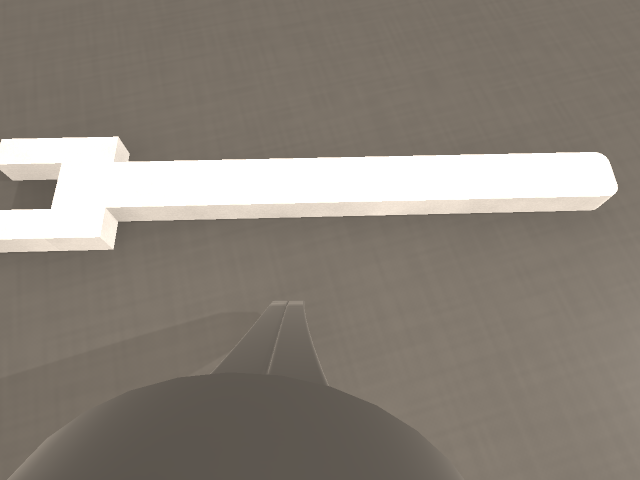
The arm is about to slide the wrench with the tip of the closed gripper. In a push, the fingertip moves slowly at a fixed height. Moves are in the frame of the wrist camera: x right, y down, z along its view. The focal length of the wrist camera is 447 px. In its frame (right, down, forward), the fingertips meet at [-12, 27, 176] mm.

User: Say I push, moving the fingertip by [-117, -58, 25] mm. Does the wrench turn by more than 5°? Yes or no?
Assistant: Yes

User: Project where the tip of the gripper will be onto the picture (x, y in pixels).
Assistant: [32, 170]

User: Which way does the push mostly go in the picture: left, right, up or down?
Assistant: left

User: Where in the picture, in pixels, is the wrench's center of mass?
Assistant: [276, 188]
